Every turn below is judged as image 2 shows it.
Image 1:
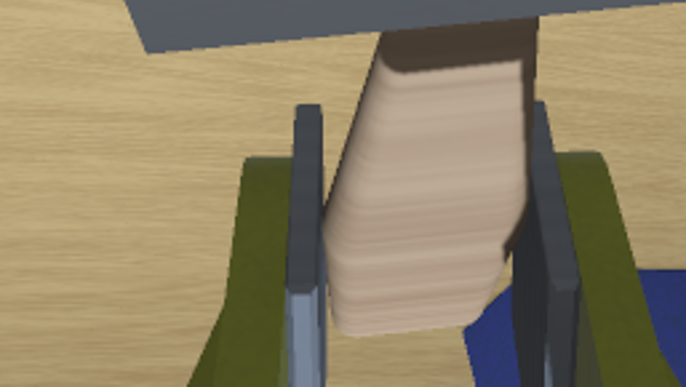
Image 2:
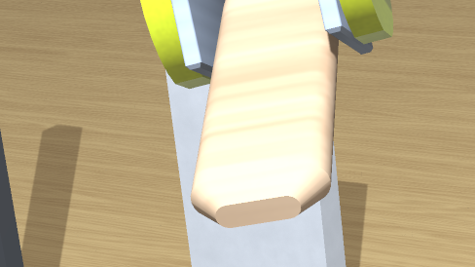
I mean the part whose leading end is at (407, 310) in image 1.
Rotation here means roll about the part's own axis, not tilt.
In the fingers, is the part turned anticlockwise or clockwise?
Clockwise
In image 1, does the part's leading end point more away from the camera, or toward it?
Away
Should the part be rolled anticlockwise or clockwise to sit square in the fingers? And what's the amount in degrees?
5 degrees anticlockwise
